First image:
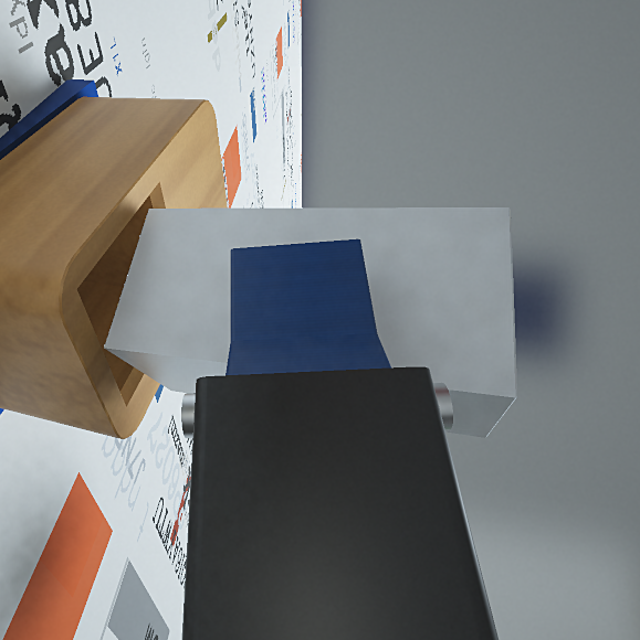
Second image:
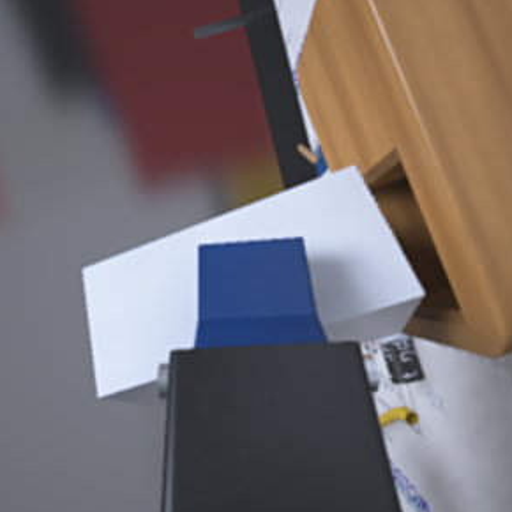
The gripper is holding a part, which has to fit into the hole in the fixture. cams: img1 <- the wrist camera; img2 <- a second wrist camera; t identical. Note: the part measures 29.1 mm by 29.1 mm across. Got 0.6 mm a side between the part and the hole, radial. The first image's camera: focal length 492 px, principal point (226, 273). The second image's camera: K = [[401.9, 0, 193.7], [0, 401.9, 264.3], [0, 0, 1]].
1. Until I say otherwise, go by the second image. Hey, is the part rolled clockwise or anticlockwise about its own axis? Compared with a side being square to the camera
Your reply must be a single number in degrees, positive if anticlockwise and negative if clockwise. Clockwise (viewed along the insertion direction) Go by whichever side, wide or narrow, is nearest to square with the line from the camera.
20
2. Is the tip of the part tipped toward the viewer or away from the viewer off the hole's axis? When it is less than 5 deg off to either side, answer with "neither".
toward
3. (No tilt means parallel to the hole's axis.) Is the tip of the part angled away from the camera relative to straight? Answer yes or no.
no
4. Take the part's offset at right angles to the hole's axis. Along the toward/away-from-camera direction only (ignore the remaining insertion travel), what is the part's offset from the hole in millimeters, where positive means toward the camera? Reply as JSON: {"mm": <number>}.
{"mm": 1.6}
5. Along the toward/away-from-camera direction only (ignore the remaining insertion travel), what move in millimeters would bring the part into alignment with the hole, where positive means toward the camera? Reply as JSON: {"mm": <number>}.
{"mm": -1.6}
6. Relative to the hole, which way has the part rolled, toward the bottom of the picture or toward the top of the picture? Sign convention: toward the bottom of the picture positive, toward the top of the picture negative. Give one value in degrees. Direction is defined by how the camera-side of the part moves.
-22
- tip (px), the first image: (159, 305)
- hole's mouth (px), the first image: (143, 293)
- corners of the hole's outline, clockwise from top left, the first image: (157, 194), (181, 295), (128, 393), (86, 289)
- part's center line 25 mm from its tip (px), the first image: (274, 314)
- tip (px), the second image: (380, 254)
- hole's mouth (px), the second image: (393, 245)
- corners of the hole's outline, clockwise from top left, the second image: (348, 196), (395, 160), (457, 315), (391, 306)
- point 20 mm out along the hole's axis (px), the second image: (306, 275)
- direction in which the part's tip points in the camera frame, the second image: [0.92, -0.34, -0.18]
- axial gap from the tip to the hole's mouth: 4.0 mm
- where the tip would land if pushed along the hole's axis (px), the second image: (397, 248)
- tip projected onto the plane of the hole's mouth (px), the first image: (142, 302)
